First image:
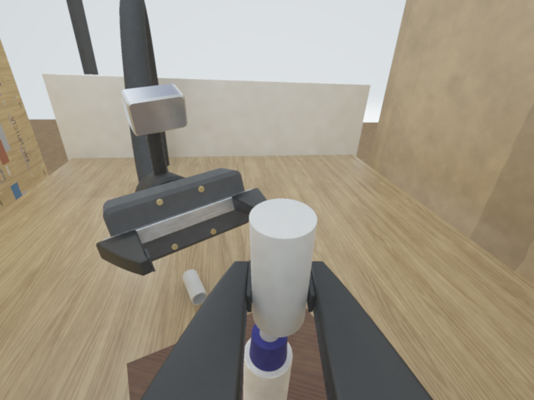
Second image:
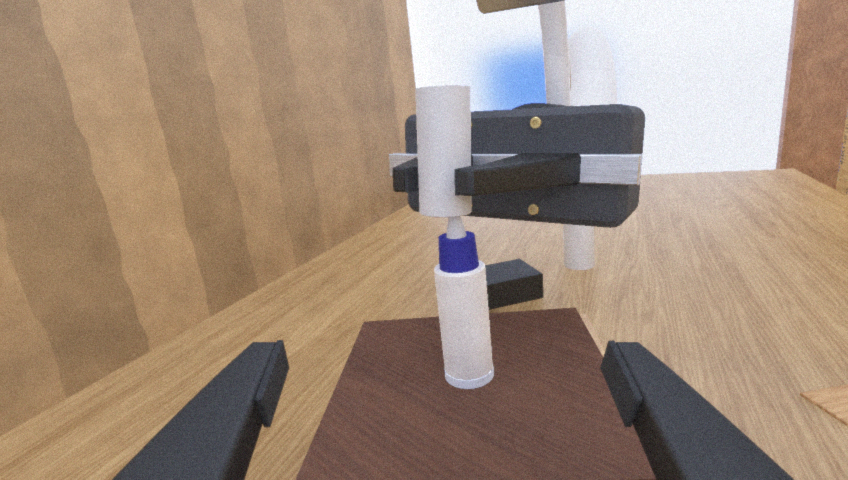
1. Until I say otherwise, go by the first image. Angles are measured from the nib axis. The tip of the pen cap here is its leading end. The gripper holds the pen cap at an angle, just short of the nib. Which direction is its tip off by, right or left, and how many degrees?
Right, 2 degrees
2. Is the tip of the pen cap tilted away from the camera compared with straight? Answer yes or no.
yes
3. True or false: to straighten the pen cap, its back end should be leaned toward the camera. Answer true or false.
false
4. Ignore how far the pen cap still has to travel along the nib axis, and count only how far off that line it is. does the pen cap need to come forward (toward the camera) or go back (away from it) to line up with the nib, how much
forward, 1.8 mm
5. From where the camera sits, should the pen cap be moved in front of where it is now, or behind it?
in front
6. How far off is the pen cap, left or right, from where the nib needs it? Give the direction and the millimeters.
2.8 mm right
